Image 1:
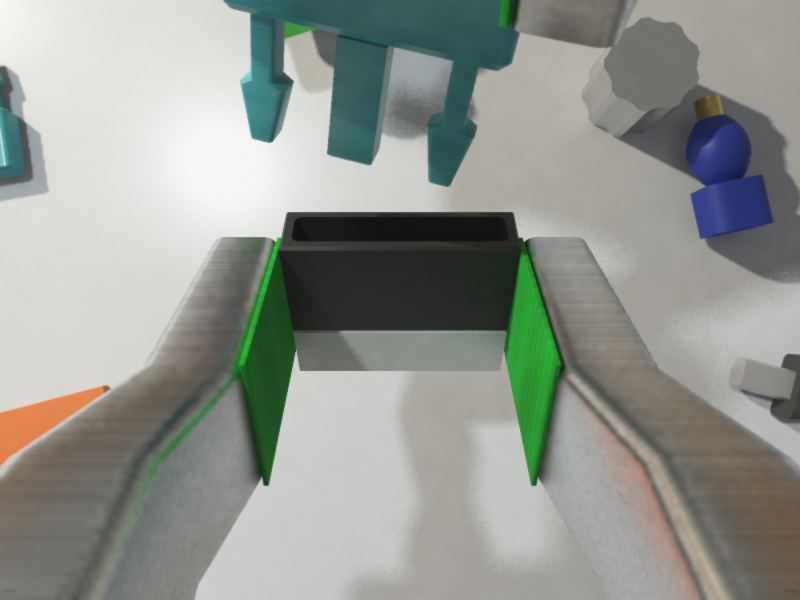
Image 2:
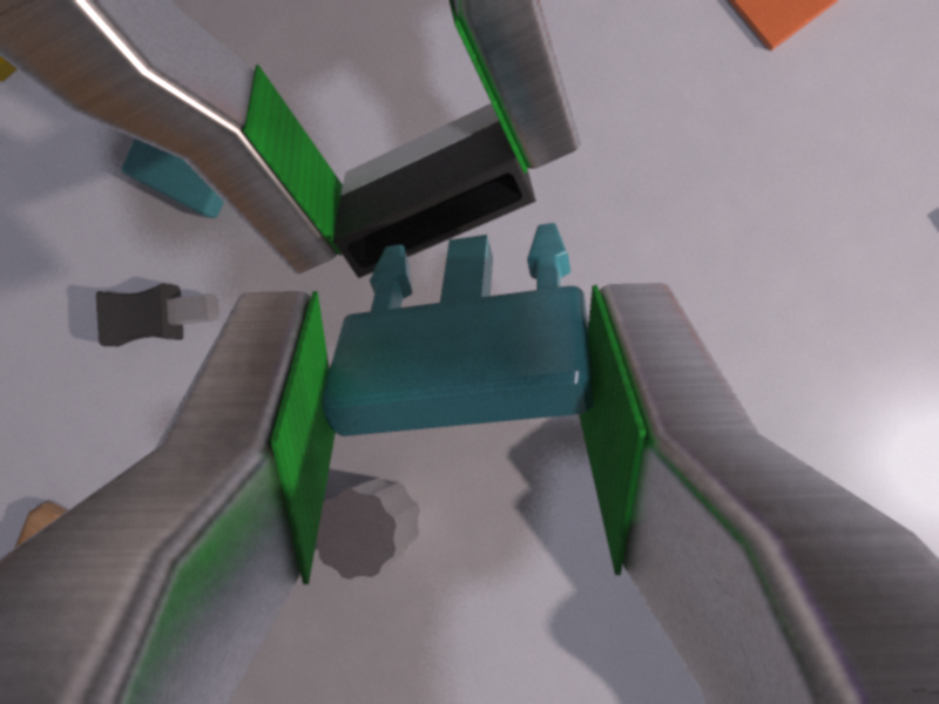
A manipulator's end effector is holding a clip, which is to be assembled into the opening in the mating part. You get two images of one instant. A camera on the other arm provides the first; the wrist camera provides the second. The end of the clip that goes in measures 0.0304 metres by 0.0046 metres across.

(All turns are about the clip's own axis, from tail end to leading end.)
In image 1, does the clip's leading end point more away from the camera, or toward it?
away

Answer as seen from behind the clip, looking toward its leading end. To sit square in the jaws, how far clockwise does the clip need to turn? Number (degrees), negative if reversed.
13
